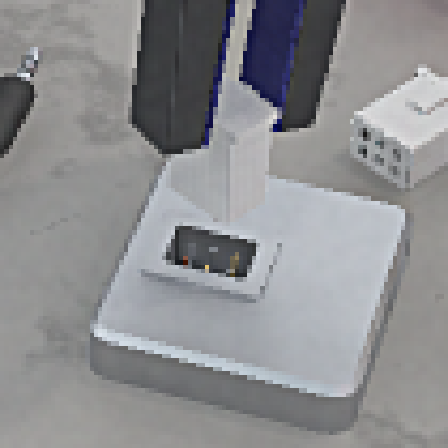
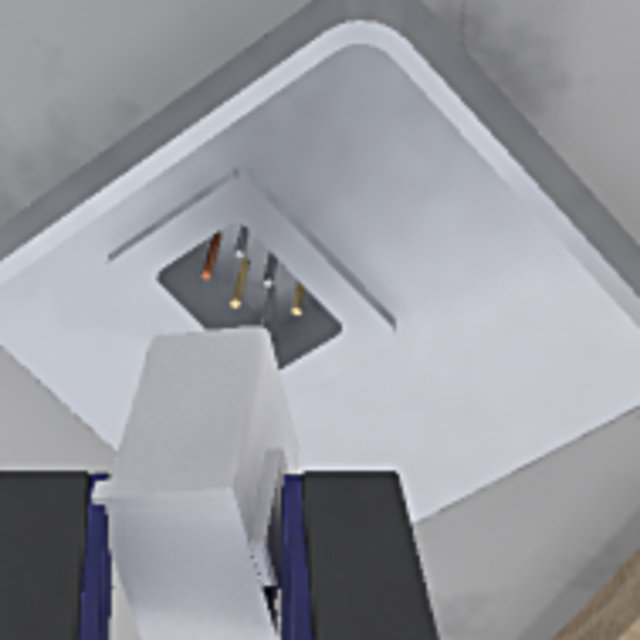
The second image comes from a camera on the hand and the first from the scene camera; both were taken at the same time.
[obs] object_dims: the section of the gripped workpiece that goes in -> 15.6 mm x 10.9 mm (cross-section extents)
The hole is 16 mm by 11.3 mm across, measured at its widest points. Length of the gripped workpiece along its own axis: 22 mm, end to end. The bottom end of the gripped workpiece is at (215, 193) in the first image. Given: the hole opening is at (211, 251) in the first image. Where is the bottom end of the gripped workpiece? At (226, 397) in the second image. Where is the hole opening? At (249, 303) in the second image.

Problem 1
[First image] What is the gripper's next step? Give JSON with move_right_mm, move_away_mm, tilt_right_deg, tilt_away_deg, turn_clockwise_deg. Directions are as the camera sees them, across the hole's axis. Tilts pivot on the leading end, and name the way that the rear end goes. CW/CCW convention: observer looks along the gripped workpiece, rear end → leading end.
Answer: {"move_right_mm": 0.2, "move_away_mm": 0.0, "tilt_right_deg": 0, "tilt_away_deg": 0, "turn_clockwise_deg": -29}
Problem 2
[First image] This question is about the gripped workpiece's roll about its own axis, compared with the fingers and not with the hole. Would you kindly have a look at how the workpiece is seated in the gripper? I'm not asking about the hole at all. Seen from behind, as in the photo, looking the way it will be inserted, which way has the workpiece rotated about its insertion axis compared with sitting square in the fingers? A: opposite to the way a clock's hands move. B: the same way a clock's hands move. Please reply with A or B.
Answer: A
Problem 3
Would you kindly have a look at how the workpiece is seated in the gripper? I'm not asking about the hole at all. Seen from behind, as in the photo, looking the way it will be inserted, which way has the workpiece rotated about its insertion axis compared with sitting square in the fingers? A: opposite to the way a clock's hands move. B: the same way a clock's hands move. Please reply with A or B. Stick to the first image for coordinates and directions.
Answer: A
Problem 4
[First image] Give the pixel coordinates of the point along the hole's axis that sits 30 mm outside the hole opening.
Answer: (222, 127)
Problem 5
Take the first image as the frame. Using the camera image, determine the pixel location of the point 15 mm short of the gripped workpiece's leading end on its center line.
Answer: (221, 130)
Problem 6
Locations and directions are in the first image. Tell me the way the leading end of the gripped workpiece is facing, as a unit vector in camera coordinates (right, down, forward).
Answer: [-0.02, 0.81, 0.59]
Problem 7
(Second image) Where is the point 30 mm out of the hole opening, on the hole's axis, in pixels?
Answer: (200, 520)
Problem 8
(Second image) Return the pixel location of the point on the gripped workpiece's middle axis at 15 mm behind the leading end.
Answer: (200, 513)
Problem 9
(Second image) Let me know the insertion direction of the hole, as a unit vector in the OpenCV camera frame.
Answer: [0.16, -0.55, 0.82]
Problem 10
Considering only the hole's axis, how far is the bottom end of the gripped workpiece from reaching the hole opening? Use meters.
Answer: 0.014 m
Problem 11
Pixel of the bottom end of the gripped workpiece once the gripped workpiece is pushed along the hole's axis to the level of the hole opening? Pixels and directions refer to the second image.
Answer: (248, 302)
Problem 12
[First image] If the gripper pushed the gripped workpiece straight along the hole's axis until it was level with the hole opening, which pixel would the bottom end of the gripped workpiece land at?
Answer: (210, 251)
